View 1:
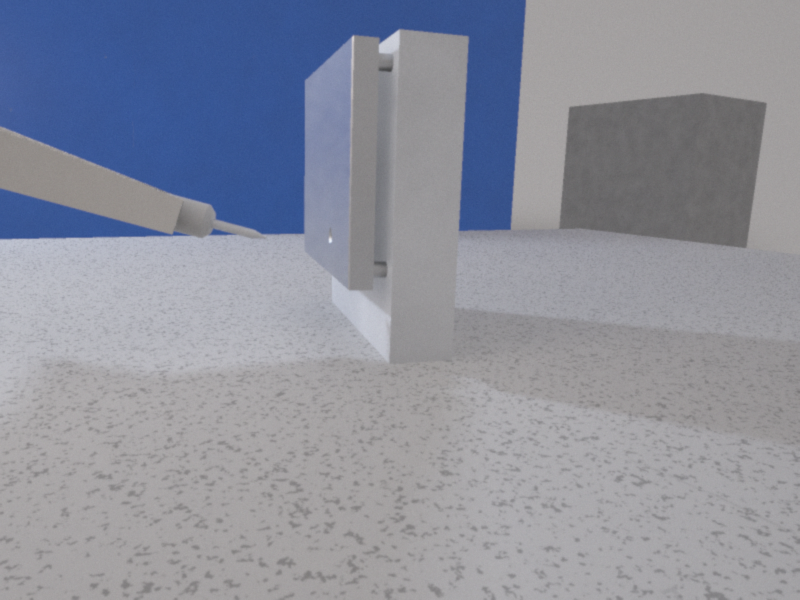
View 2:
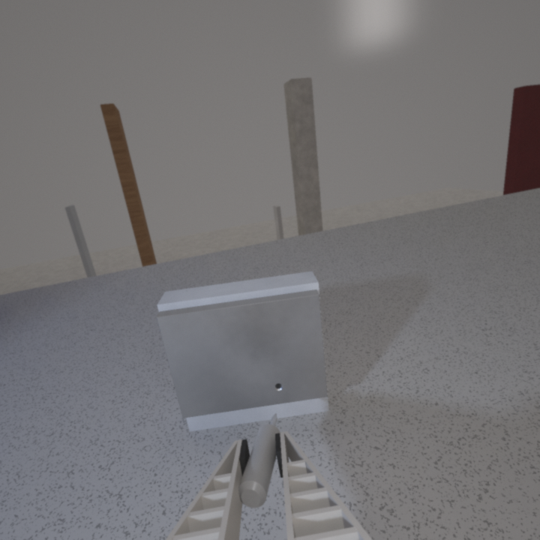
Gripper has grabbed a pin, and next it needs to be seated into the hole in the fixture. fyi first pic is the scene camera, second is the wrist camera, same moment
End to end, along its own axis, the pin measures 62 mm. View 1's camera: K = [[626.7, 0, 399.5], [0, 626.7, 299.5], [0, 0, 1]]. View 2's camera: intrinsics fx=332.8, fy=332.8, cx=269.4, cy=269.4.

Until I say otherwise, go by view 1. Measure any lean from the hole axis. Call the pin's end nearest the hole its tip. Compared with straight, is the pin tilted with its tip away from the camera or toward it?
It's tilted with its tip toward the camera.

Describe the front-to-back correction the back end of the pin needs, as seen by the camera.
Leaning toward the camera

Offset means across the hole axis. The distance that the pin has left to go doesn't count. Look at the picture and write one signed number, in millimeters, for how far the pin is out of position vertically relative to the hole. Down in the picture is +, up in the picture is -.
+0.8 mm

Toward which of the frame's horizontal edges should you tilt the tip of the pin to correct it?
Toward the top edge

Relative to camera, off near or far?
Far

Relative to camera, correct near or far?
Near

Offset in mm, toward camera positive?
-3.6 mm
